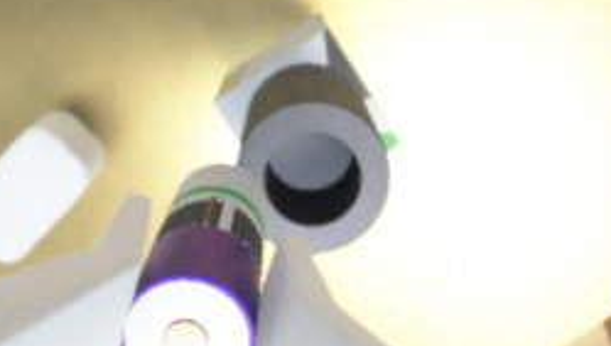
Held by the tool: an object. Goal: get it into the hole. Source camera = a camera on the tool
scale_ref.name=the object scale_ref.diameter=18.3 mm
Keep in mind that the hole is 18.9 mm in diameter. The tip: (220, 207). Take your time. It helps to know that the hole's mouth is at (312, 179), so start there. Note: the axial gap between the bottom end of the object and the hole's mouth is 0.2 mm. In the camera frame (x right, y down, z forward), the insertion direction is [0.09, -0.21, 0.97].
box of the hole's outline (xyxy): [263, 131, 361, 227]
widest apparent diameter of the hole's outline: 99 px
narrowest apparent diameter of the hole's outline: 95 px
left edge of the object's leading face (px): (173, 206)
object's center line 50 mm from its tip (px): (196, 299)
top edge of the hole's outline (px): (314, 131)
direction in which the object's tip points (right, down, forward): [0.10, -0.22, 0.97]
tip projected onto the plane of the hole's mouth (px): (220, 207)
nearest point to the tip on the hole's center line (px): (312, 179)
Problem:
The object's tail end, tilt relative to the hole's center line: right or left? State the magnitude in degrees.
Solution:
0 deg
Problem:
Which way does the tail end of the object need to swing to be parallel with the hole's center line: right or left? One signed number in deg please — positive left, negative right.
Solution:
0
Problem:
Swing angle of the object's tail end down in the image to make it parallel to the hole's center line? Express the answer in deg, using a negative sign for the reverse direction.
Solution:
0
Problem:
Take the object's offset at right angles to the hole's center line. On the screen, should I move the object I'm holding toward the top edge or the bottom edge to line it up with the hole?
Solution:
top
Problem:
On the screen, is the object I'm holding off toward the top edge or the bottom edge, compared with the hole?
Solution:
bottom
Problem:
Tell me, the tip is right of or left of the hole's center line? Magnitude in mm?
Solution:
left, 18 mm
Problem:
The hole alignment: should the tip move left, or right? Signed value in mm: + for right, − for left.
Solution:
+18
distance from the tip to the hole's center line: 19 mm
